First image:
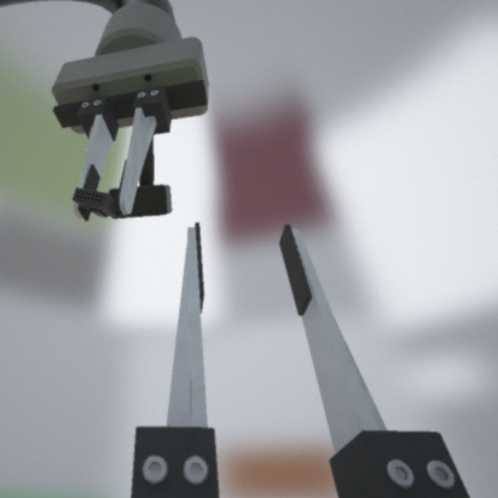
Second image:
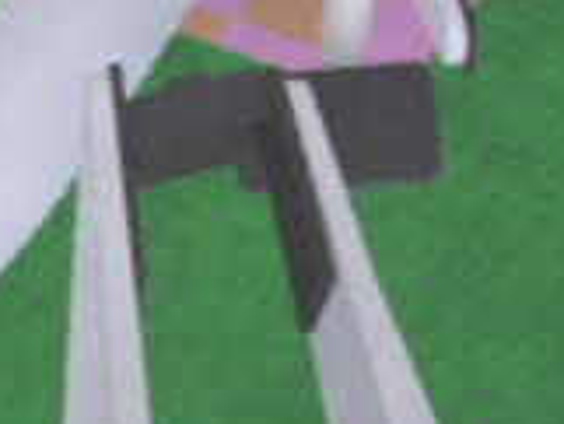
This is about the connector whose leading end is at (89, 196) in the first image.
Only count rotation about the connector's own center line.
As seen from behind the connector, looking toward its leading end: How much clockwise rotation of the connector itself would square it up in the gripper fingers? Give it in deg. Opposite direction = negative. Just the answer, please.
+17
